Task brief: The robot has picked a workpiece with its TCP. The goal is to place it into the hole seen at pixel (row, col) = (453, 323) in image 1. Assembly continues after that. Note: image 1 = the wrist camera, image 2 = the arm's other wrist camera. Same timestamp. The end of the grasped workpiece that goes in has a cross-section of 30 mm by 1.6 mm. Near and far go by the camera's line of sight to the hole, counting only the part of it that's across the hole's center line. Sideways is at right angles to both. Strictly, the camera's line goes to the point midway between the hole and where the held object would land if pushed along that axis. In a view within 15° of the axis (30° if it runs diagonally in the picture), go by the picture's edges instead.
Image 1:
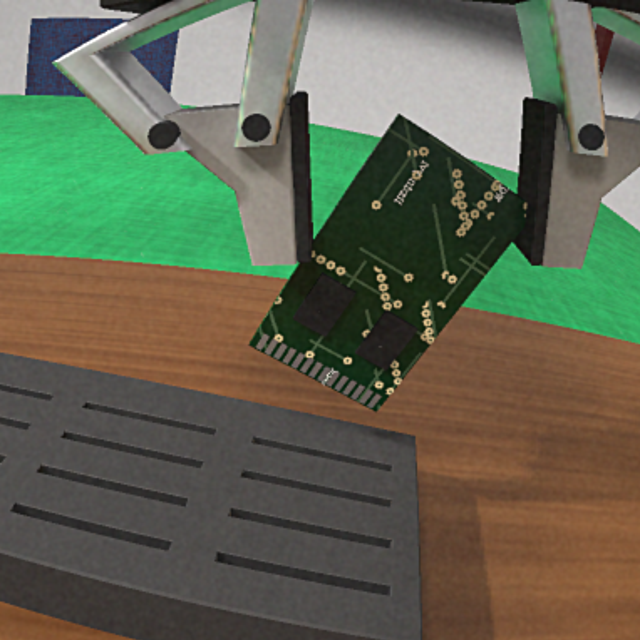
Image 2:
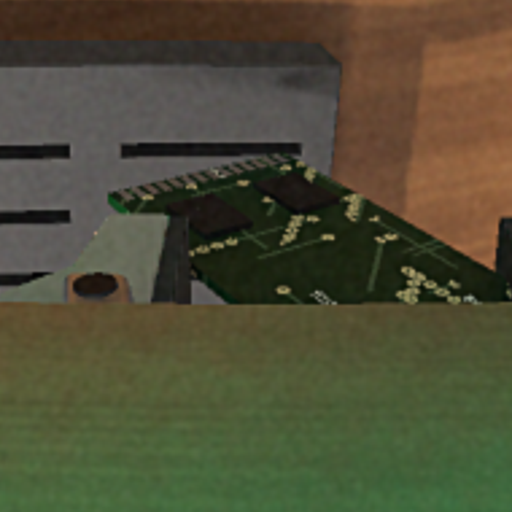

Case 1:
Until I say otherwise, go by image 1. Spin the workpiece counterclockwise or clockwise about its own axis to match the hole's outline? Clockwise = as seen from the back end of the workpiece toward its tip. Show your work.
Across its tip, its midline runs from (248, 344) to (376, 410)
Matched to the hole, that would run from (249, 341) to (376, 413)
So it's rolled about 4° counterclockwise
Final answer: clockwise
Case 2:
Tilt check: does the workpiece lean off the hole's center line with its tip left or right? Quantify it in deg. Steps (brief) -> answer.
Tip at (314, 378)
50 mm back along its center line: (462, 172)
If it were straight, that would be at (367, 131)
The difference has a component of 102.6 px right
At about 5.88 px/mm, that's 102.6 / 5.88 = 17.4 mm
Its back end leans asin(17.4 / 50) = 20° that way, so its tip points left
Final answer: left, 20°
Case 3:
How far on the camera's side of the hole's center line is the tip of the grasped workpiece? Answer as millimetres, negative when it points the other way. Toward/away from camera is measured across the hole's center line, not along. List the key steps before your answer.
Image 1: tip at (314, 378), hole at (323, 453)
Image 2: tip at (198, 176), hole at (213, 149)
Let g be the gap along the axis, d the offset away from image 1's camera, and s the offset to the right in image 1
s ≈ -5.2 mm
In image 1 it looks 14.5 mm out along the axis: 0.8 g + 0.6 d + 0.01 s = 14.5
In image 2 it looks 2.6 mm out along the axis: 0.38 g - 0.82 d + 0.43 s = 2.6
Solving: g = 16.8 mm, d = 1.9 mm
Final answer: -1.9
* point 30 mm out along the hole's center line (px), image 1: (352, 330)
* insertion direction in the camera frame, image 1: [-0.19, 0.78, 0.60]
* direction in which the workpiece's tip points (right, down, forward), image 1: [-0.52, 0.67, 0.53]
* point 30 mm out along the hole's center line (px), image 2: (249, 224)
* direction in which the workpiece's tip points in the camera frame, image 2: [-0.54, -0.36, 0.76]
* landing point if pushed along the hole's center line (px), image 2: (183, 138)
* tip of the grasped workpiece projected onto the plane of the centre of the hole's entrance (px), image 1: (300, 443)
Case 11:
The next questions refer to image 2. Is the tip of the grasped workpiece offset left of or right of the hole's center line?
left
